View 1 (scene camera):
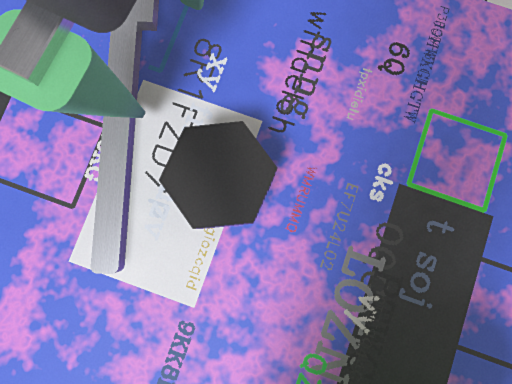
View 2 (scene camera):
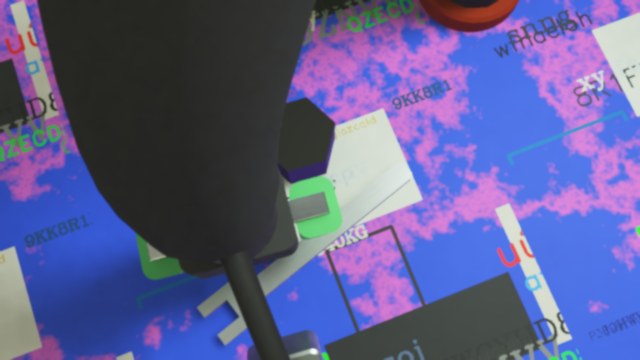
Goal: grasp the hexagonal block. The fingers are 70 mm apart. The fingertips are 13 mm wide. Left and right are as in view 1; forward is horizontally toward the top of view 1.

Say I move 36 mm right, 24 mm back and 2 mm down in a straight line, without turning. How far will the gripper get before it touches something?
About 30 mm
